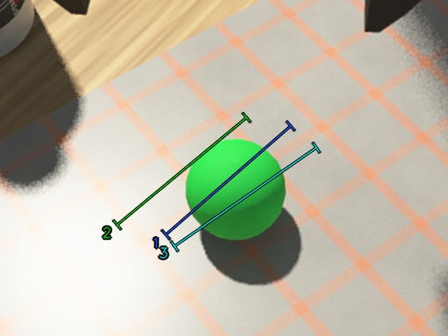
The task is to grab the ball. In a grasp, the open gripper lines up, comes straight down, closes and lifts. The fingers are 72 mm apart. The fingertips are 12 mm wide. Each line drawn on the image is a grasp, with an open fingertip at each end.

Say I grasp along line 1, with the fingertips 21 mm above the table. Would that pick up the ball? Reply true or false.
true
